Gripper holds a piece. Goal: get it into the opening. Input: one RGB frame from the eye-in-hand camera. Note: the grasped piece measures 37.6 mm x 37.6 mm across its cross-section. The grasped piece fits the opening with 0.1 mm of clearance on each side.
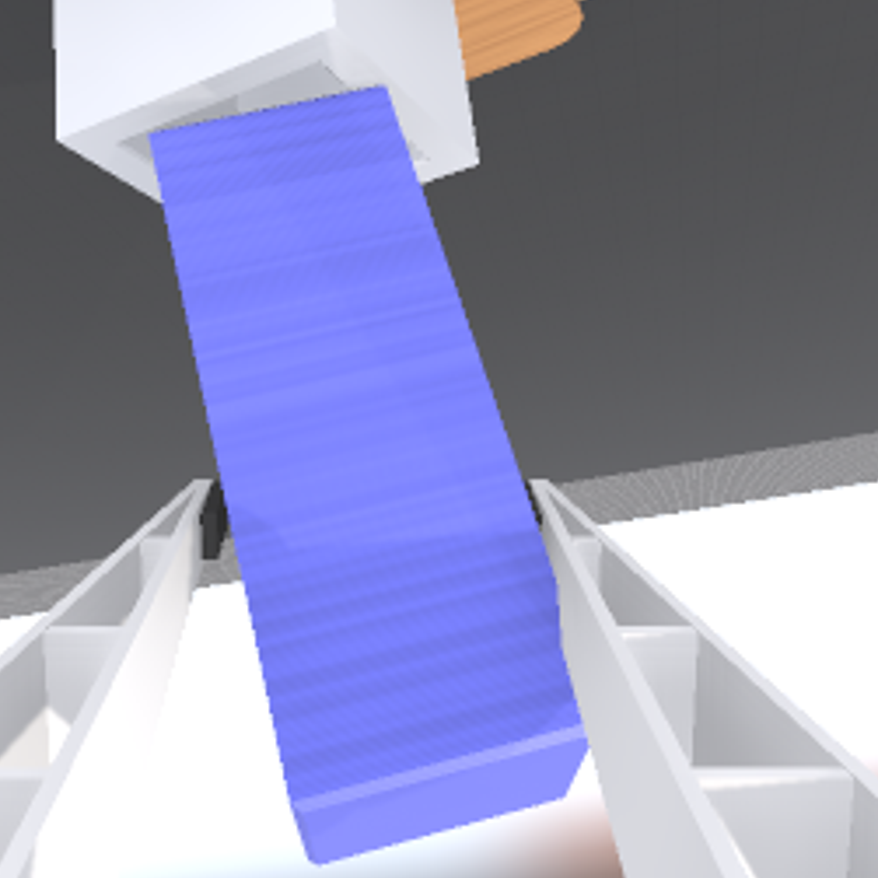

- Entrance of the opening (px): [278, 152]
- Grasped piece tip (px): [276, 177]
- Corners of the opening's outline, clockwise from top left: [119, 143], [318, 64], [426, 160], [246, 224]
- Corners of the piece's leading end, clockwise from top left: [155, 131], [376, 86], [379, 217], [186, 258]
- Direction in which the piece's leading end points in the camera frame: [-0.25, -0.82, 0.52]
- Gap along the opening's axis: 5.4 mm
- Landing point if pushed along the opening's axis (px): [273, 149]
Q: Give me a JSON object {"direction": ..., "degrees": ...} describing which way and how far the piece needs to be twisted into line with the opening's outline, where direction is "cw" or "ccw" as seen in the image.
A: {"direction": "ccw", "degrees": 29}
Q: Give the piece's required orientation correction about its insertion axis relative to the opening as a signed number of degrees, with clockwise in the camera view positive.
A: -29°
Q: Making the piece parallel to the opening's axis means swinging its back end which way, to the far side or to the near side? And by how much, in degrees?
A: 9° to the far side
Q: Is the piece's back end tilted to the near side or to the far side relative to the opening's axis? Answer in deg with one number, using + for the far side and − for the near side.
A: -9
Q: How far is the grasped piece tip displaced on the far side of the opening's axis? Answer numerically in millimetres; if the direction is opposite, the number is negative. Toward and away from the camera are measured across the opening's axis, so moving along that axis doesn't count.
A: -1.2
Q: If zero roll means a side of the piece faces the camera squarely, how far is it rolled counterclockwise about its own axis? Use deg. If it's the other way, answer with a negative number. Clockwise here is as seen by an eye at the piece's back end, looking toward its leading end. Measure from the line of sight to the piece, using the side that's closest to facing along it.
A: -5
